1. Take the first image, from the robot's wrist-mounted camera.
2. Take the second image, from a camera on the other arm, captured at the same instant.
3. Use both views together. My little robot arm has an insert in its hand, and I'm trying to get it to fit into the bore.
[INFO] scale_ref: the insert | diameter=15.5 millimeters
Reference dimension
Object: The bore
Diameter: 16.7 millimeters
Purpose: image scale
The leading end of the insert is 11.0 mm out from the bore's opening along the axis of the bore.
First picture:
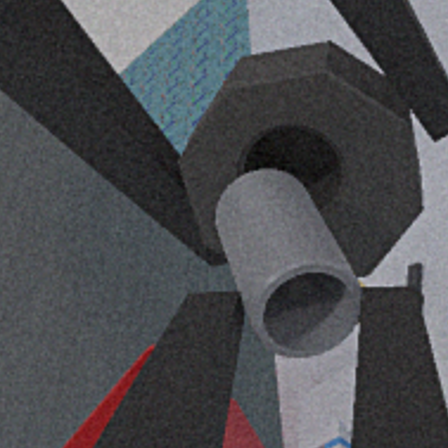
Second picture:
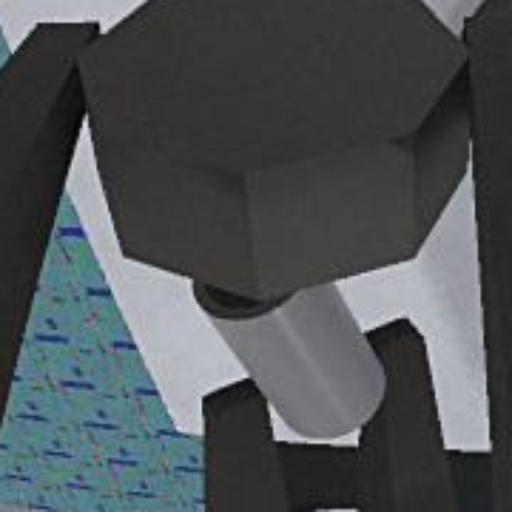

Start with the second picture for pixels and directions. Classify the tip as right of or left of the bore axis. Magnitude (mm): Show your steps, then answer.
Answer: Tip at [251, 266], bore at [276, 188]
Gap along the axis ≈ 11.0 mm
Pushed straight in, it lands at [242, 193]
Its miss has a component of 34.4 px left
Scale that way ≈ 8.91 px/mm
Offset = 34.4 / 8.91 = 3.9 mm
So: 3.9 mm left

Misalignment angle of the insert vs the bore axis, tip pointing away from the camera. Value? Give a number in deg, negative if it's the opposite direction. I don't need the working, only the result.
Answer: -8

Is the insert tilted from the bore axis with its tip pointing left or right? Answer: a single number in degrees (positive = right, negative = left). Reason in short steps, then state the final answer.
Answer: Tip at [251, 266]
20 mm back along its center line: [309, 357]
If it were straight, that would be at [266, 381]
The difference has a component of 45.2 px right
At about 7.69 px/mm, that's 45.2 / 7.69 = 5.9 mm
Its tail end leans asin(5.9 / 20) = 17° that way, so its tip points left
So: -17

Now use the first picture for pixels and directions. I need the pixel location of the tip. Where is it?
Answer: [263, 213]

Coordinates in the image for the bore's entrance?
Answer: [292, 176]

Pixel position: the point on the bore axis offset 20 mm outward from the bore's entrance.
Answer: [279, 234]

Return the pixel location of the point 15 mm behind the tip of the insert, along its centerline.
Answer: [284, 259]

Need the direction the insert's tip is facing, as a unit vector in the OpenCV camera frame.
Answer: [-0.31, -0.51, 0.80]

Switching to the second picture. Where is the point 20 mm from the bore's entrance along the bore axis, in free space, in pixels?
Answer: [289, 317]

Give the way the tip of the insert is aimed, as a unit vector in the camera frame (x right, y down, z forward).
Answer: [-0.28, -0.74, -0.61]

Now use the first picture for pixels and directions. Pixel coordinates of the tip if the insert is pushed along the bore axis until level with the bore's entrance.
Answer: [271, 183]

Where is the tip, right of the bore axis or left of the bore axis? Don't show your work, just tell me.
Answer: left

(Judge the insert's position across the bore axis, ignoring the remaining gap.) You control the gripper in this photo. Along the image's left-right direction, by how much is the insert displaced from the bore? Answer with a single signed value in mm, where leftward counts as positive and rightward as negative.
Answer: +3.1 mm
